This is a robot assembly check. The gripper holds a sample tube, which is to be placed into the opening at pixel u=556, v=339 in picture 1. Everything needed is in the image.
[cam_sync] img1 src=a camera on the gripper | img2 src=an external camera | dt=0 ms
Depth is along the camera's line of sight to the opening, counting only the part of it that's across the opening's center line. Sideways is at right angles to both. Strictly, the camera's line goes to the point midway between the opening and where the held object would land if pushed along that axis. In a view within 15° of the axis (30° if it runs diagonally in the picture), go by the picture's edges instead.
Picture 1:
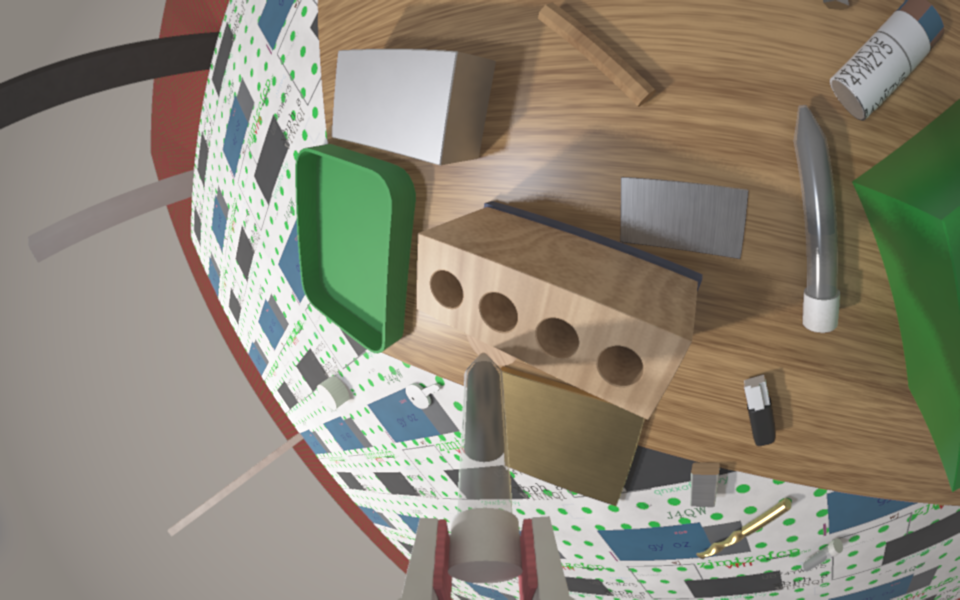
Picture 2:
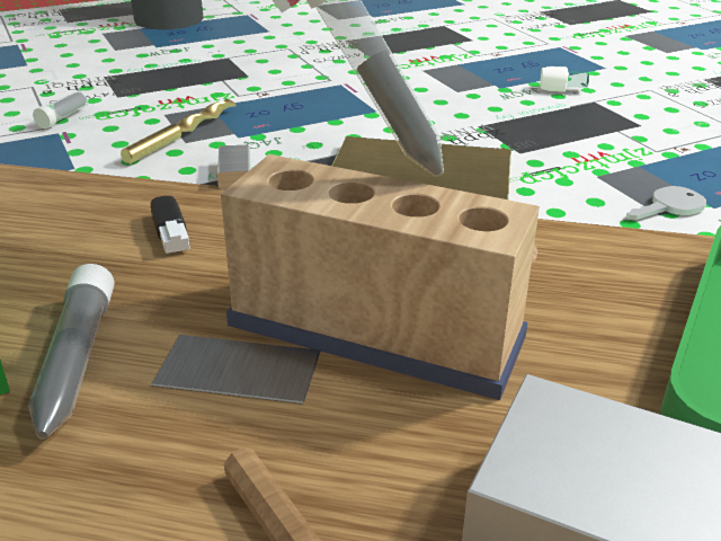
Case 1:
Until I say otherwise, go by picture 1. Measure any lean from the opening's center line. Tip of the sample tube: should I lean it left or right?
Right.
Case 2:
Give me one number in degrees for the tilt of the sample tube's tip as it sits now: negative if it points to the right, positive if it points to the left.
+27°
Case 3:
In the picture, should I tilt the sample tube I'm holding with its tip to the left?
No
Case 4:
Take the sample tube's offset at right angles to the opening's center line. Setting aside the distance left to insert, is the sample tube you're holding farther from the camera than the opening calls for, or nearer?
Farther
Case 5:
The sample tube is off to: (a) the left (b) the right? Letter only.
a
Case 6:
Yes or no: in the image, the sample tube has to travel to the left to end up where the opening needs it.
No
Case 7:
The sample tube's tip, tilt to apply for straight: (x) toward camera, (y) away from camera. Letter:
x
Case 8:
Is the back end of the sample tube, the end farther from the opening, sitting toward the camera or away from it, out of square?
Toward the camera
